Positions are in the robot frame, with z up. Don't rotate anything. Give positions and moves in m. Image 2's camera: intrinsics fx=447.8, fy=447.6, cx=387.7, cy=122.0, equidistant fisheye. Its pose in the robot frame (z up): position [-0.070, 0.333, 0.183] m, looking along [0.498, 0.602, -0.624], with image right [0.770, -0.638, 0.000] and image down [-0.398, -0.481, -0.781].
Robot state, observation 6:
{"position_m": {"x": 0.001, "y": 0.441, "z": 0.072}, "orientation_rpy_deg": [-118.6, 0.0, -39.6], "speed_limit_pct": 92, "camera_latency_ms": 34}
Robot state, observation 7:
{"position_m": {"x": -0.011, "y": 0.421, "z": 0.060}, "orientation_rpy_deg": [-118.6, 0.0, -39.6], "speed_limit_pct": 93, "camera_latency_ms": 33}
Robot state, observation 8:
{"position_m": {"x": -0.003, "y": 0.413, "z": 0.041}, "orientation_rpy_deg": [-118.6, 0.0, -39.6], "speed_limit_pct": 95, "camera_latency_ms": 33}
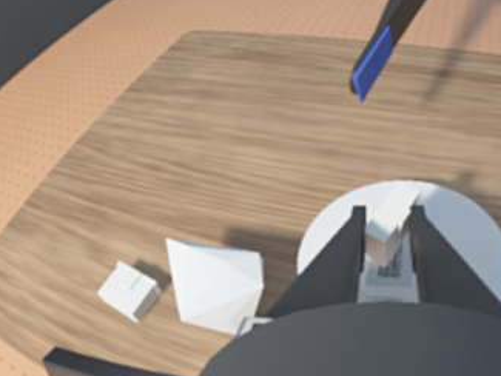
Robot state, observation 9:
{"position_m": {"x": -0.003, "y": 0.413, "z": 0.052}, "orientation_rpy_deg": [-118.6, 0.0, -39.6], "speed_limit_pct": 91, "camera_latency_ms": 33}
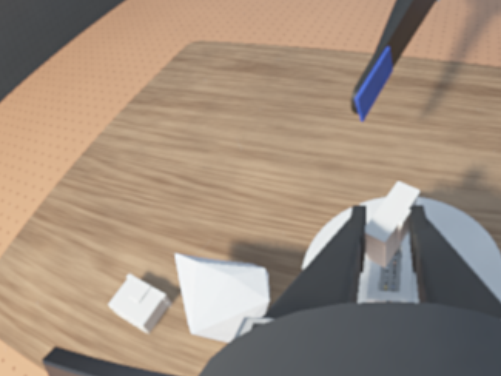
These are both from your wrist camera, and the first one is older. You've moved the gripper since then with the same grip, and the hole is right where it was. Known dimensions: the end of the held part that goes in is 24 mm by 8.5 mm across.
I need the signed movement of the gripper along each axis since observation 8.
{"x": 0.000, "y": 0.000, "z": 0.011}

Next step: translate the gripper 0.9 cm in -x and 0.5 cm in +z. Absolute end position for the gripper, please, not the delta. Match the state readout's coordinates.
{"x": -0.012, "y": 0.413, "z": 0.057}
